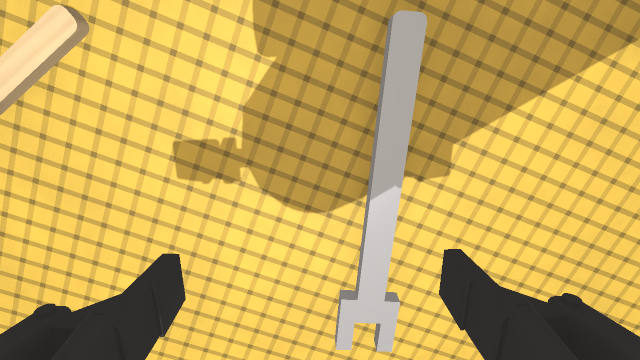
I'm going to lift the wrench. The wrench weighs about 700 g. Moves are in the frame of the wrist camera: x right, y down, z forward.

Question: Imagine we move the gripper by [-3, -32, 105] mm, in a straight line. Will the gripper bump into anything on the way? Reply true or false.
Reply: false
